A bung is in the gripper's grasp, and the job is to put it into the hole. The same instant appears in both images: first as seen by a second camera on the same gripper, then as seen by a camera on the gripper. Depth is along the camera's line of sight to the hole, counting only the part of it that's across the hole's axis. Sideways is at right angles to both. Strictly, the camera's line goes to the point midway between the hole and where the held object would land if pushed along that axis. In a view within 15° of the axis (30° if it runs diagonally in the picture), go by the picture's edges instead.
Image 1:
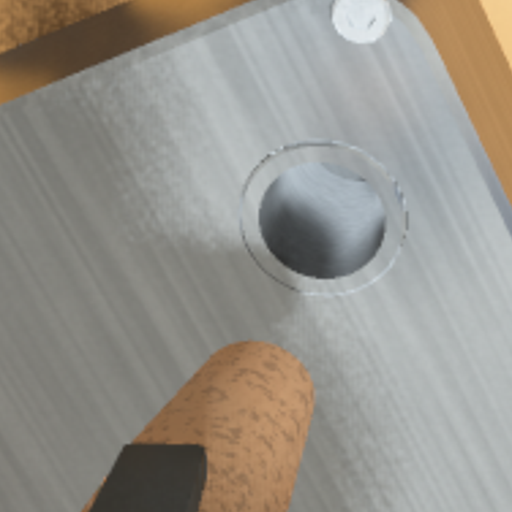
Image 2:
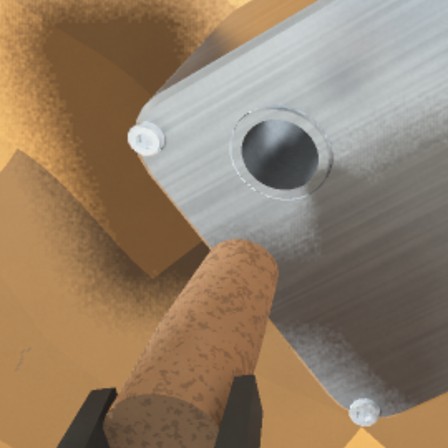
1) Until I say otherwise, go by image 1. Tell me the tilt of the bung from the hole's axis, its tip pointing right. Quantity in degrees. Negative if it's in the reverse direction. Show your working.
Tip at (256, 393)
10 mm back along its center line: (230, 441)
If it were straight, that would be at (237, 441)
The difference has a component of 6.5 px left
At about 11.67 px/mm, that's 6.5 / 11.67 = 0.6 mm
Its rear end leans asin(0.6 / 10) = 3° that way, so its tip points right
So: 3
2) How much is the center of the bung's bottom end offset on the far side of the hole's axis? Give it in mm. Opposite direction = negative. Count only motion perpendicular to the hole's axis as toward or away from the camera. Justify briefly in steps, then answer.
Image 1: tip at (256, 393), hole at (322, 221)
Image 2: tip at (242, 269), hole at (280, 155)
Let g be the gap along the axis, d the offset away from image 1's camera, and s the offset to the right in image 1
s ≈ 0.3 mm
In image 1 it looks 17.4 mm out along the axis: 0.35 g + 0.93 d = 17.4
In image 2 it looks 17.8 mm out along the axis: 0.48 g - 0.23 d - 0.85 s = 17.8
Solving: g = 39.5 mm, d = 3.9 mm
So: 3.9
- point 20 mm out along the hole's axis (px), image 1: (296, 284)
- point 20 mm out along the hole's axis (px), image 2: (252, 205)
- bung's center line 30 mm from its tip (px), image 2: (181, 402)
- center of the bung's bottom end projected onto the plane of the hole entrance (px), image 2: (299, 159)
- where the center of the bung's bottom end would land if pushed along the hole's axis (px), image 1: (313, 249)
